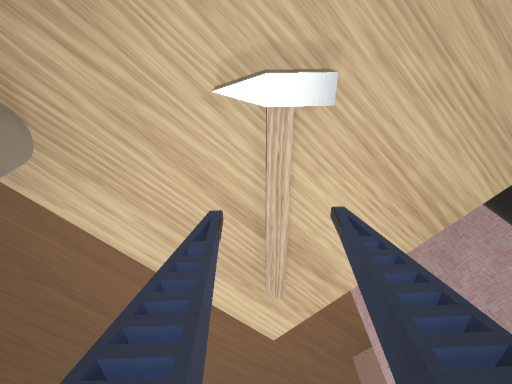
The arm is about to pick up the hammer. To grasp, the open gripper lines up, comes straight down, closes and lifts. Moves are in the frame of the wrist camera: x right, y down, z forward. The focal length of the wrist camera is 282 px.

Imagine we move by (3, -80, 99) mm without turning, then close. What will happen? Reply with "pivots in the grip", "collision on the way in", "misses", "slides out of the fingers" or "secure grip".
collision on the way in
